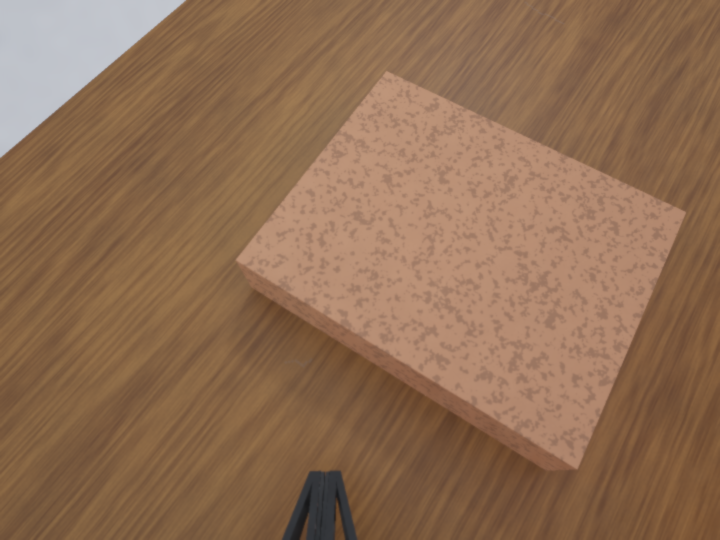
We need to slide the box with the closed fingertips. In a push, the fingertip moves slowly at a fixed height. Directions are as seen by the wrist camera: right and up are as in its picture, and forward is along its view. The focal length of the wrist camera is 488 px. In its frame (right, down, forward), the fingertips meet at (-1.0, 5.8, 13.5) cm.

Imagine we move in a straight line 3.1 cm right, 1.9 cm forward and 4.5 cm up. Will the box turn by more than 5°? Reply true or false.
false
